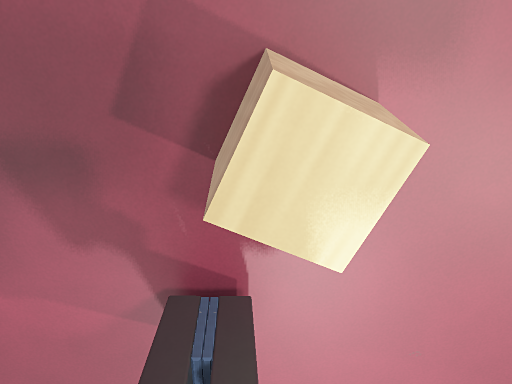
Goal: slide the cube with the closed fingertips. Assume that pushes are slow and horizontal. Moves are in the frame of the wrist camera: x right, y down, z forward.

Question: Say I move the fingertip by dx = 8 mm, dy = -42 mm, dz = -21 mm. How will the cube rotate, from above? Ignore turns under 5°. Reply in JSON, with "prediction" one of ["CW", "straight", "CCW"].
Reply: {"prediction": "CW"}

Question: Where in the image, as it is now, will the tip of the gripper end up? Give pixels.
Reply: (236, 161)

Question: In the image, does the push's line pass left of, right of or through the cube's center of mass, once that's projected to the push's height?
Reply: Left of it

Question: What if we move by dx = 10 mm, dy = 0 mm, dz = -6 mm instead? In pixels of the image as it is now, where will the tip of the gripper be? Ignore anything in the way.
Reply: (247, 328)

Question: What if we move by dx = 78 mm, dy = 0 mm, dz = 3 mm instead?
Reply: (488, 318)
